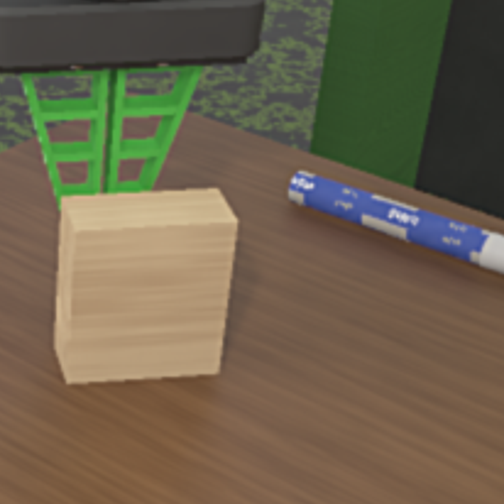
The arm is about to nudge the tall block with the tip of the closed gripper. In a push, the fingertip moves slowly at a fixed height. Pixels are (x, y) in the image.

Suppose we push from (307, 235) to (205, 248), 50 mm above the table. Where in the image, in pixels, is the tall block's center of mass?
(141, 286)

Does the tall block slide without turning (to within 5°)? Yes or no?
Yes
